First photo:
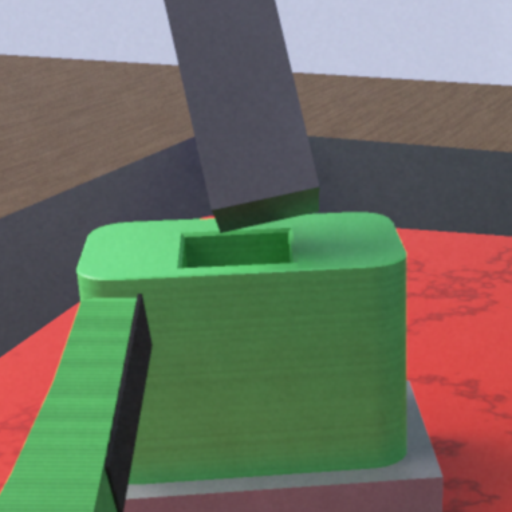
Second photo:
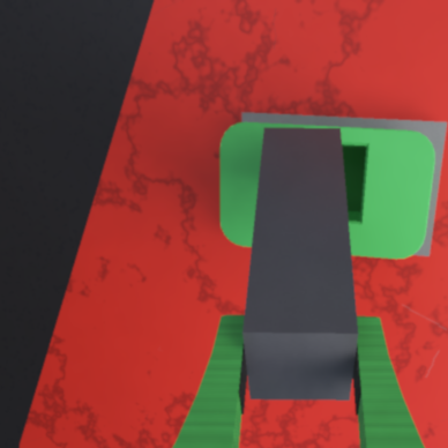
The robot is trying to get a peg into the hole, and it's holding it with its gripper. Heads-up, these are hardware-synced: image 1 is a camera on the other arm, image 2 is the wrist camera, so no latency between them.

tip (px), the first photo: (267, 211)
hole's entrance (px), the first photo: (237, 247)
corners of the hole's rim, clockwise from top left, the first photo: (184, 233), (288, 228), (294, 261), (180, 267)
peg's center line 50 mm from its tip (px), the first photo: (226, 33)
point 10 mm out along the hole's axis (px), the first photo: (234, 212)
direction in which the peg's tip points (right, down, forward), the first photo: [0.23, 0.97, -0.08]
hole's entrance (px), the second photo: (326, 182)
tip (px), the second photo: (302, 162)
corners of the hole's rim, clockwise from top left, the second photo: (293, 141), (366, 145), (359, 221), (289, 216)
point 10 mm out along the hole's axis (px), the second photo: (323, 183)
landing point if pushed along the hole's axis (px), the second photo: (306, 162)
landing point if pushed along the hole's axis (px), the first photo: (270, 253)
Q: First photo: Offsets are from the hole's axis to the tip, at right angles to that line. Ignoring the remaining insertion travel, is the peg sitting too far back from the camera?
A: No.
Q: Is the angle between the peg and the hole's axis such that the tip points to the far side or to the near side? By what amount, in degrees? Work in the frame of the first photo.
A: near side, 30°
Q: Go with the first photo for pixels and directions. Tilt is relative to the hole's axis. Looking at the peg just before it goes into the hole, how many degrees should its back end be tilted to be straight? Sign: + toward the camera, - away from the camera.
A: +30°
